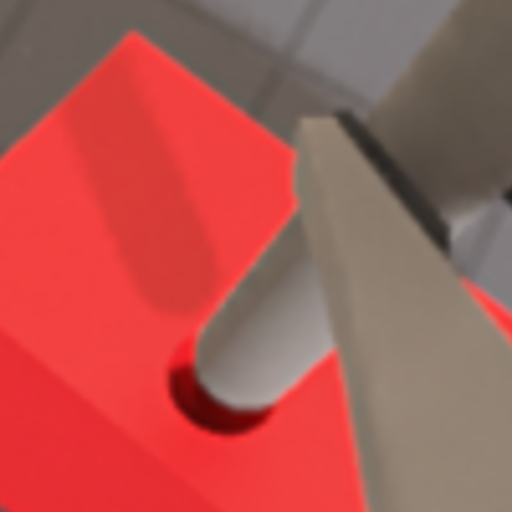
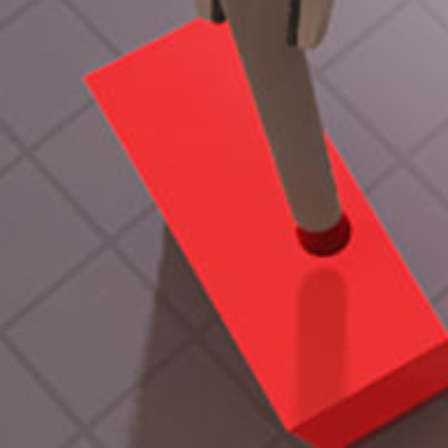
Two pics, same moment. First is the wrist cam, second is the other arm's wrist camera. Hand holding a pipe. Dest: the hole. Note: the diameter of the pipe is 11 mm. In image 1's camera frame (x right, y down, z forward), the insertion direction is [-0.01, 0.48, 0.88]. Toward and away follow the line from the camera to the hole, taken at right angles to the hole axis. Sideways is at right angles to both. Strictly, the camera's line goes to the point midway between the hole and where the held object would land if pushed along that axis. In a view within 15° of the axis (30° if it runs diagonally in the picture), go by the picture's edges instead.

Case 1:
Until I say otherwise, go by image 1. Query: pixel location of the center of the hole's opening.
x=222, y=383
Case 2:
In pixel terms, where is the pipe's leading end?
x=245, y=357
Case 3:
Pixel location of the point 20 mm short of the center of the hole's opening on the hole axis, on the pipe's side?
x=261, y=308
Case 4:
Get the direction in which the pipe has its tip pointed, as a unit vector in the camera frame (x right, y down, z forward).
[0.00, 0.33, 0.95]
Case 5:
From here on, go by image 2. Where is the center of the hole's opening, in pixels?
x=324, y=231
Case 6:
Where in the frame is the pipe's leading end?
x=316, y=208
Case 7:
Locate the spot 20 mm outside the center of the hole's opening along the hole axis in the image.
x=305, y=201
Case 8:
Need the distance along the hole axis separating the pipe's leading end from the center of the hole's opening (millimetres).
11.0
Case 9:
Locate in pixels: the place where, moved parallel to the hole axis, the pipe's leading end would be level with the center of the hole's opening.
x=325, y=224
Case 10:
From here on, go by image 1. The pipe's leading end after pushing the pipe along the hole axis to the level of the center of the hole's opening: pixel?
x=224, y=395
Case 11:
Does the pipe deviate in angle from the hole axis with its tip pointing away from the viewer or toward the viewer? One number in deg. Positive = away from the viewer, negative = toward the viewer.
8.7
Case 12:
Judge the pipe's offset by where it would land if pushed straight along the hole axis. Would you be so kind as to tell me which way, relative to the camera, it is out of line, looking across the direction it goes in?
Toward the camera
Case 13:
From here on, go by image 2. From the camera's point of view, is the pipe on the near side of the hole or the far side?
The far side.
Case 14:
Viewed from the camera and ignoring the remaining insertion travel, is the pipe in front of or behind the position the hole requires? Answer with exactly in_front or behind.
behind
